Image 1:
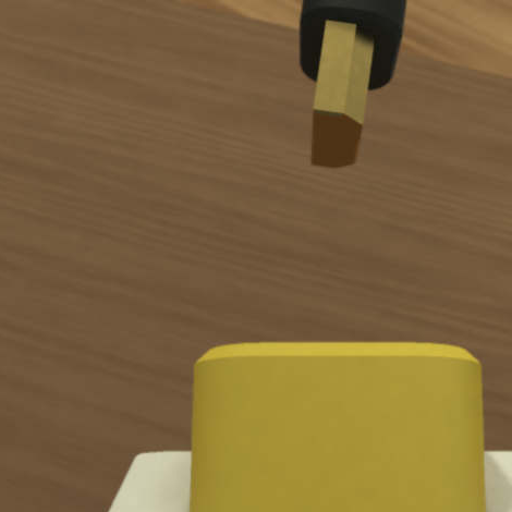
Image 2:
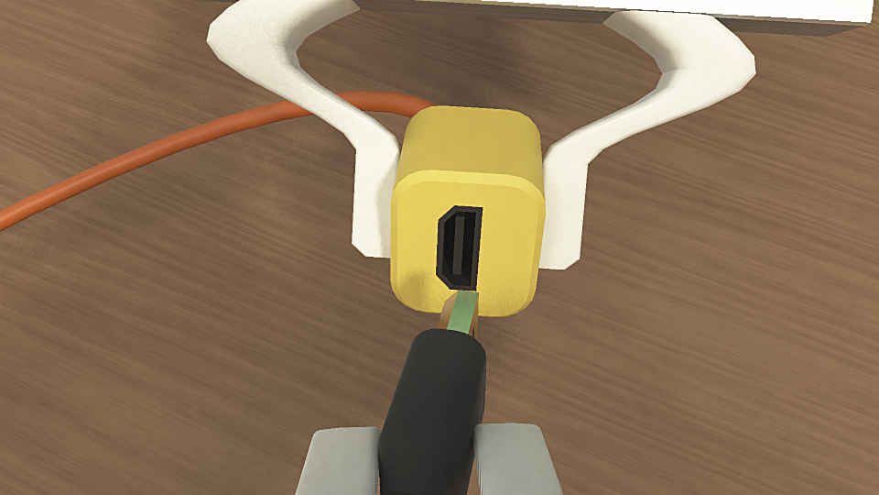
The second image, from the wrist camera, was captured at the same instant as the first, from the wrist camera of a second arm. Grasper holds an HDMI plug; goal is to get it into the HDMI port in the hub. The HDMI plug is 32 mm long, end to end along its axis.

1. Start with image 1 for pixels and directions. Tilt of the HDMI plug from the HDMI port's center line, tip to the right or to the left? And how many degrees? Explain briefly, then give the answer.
Tip at (335, 144)
10 mm back along its center line: (349, 46)
If it were straight, that would be at (335, 46)
The difference has a component of 13.6 px to the right
At about 10.38 px/mm, that's 13.6 / 10.38 = 1.3 mm
Its back end leans asin(1.3 / 10) = 7° that way, so its tip points to the left
=> Left, 7°
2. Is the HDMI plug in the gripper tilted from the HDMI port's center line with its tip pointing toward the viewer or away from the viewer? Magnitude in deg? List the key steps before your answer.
Tip at (335, 144)
10 mm back along its center line: (349, 46)
If it were straight, that would be at (335, 46)
The difference has a component of 0.3 px toward the viewer
At about 4.87 px/mm, that's 0.3 / 4.87 = 0.1 mm
Its back end leans asin(0.1 / 10) = 1° that way, so its tip points away from the viewer
=> Away, 1°
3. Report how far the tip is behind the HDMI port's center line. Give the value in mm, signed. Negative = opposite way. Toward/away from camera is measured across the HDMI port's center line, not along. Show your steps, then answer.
Image 1: tip at (335, 144), HDMI port at (350, 365)
Image 2: tip at (461, 330), HDMI port at (458, 249)
Let g be the gap along the axis, d the offset away from image 1's camera, and s the offset to the right in image 1
s ≈ -1.3 mm
In image 1 it looks 20.7 mm out along the axis: 0.99 g - 0.14 d = 20.7
In image 2 it looks 10.9 mm out along the axis: 0.58 g + 0.81 d + 0.01 s = 10.9
Solving: g = 20.7 mm, d = -1.4 mm
=> -1.4
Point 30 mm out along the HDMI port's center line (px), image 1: (349, 60)
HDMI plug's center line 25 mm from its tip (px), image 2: (422, 475)
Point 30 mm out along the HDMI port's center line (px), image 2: (447, 385)
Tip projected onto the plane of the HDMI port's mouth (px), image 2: (467, 242)
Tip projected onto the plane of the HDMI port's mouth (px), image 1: (335, 362)
